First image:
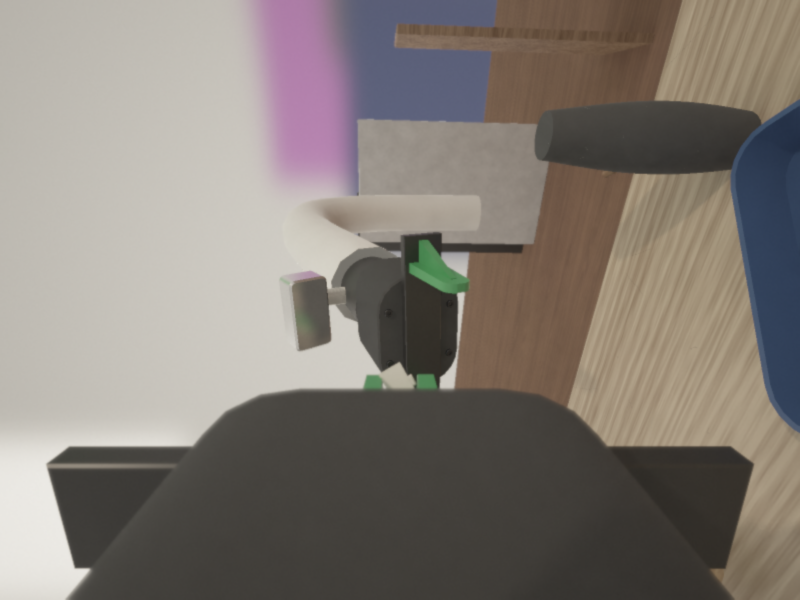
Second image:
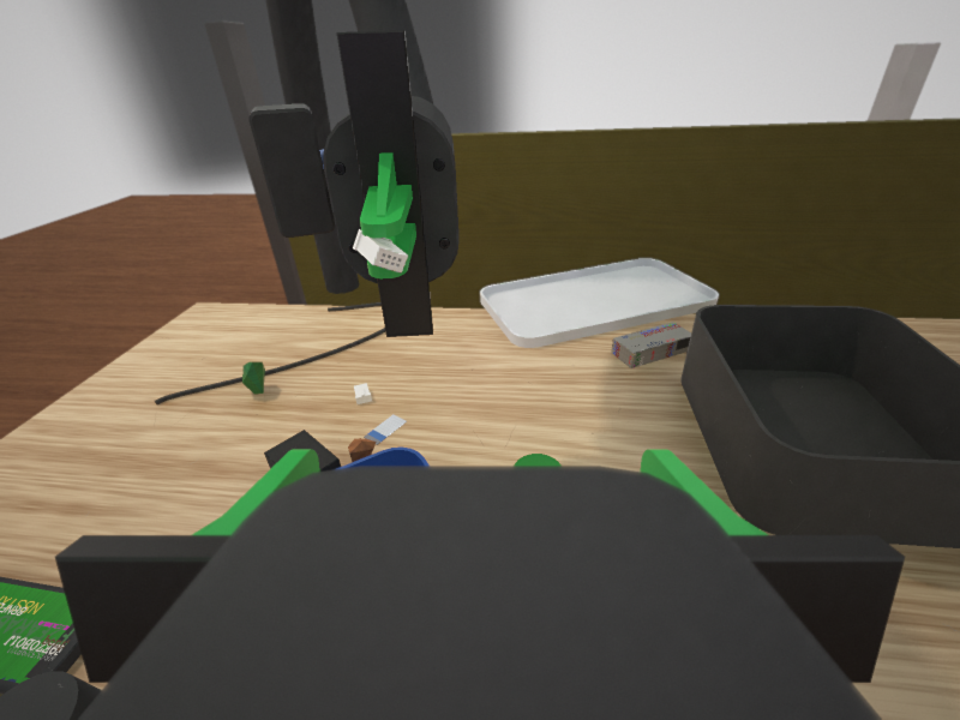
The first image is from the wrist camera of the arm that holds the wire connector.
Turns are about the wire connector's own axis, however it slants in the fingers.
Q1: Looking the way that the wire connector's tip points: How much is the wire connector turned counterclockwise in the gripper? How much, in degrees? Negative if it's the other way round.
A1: 29.5
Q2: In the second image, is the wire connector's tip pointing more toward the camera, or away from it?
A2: toward
